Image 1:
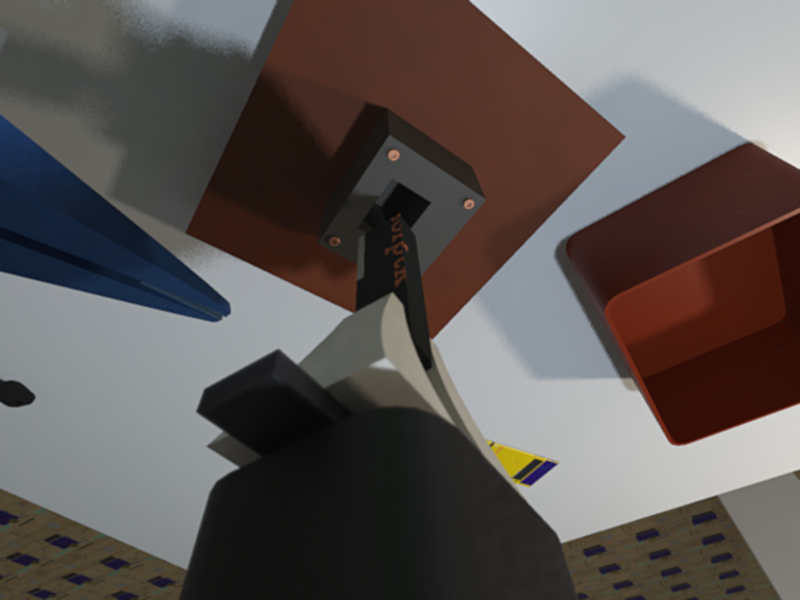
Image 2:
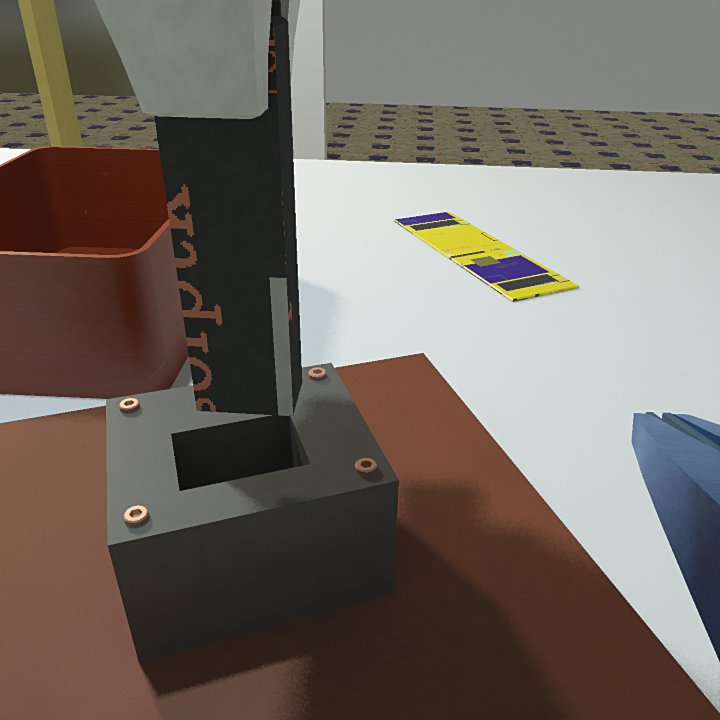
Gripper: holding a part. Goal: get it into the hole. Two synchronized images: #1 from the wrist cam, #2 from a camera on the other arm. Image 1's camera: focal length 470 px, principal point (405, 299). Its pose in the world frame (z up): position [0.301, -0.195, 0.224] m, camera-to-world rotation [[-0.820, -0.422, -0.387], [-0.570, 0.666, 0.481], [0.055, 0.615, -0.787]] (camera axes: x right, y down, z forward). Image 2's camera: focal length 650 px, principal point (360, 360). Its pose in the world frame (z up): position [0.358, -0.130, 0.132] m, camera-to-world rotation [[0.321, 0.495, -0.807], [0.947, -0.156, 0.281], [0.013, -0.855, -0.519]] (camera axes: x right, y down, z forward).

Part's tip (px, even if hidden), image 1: (387, 235)
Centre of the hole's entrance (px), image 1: (393, 215)
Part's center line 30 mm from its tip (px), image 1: (389, 277)
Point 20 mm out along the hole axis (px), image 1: (395, 238)
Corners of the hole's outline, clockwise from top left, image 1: (392, 177), (431, 202), (395, 249), (357, 227)
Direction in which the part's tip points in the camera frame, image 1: [-0.05, -0.61, 0.79]
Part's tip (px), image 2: (251, 398)
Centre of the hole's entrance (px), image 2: (238, 448)
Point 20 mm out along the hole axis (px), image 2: (230, 373)
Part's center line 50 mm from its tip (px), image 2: (230, 161)
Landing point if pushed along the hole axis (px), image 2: (256, 449)
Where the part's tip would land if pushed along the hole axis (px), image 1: (386, 219)

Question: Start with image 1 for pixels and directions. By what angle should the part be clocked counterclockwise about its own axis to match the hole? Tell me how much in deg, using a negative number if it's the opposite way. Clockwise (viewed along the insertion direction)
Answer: 23

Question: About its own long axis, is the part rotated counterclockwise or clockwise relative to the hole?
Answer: Clockwise

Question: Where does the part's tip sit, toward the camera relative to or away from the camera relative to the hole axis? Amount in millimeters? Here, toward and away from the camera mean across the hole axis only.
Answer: Away, 2 mm

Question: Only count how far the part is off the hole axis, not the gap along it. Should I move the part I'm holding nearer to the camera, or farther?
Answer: I should move it nearer.

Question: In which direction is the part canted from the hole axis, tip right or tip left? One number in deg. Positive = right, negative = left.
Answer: 0

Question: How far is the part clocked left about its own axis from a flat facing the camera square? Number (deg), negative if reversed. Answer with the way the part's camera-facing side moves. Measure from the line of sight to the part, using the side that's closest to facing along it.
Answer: 31
